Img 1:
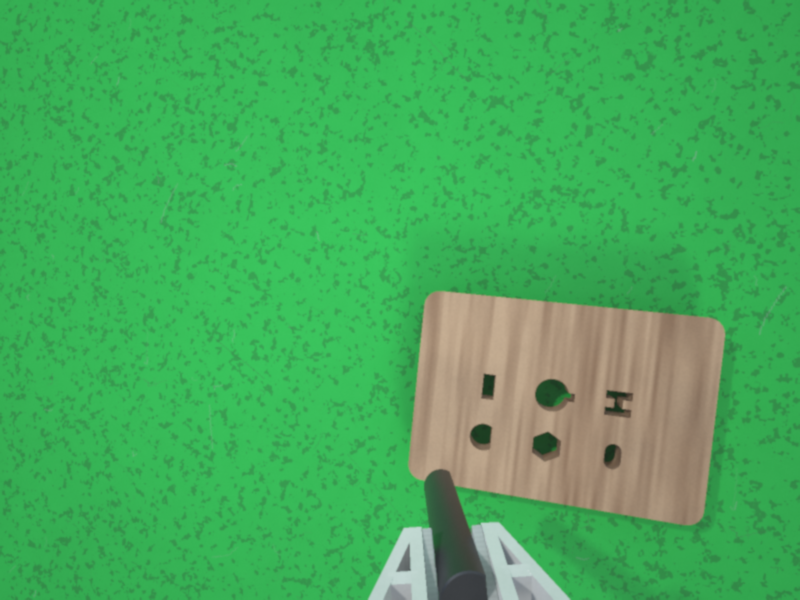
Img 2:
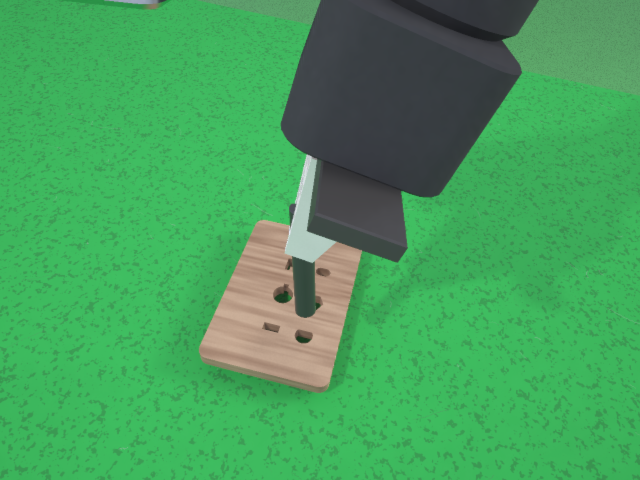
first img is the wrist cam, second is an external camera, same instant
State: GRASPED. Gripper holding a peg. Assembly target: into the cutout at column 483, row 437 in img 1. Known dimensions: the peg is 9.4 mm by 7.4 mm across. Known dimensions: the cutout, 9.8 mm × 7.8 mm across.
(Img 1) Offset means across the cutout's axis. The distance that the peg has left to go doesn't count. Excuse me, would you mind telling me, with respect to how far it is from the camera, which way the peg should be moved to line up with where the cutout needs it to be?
Nearer the camera
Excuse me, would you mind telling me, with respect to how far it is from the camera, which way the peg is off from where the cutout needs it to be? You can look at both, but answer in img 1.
Too far from the camera
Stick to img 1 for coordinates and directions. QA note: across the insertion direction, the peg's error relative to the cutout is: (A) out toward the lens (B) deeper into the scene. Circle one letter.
B
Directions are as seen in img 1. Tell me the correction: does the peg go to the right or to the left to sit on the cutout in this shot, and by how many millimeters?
To the right, 11 millimeters
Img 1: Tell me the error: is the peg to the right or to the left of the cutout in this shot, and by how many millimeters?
To the left, 11 millimeters
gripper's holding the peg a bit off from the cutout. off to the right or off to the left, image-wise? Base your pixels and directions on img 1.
to the left
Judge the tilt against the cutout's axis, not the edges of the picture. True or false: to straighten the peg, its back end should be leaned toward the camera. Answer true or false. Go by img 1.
false
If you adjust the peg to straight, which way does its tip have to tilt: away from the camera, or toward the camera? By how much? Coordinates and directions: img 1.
Toward the camera, 6 degrees
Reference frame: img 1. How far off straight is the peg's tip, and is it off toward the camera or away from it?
6°, away from the camera
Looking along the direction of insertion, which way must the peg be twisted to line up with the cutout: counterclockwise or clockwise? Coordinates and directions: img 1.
clockwise
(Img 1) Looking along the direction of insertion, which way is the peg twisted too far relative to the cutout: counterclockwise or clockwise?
counterclockwise
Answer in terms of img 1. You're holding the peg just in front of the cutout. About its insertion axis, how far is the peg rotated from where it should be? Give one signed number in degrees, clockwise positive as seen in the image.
-10°
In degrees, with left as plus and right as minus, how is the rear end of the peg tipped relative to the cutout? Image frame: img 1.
-9°
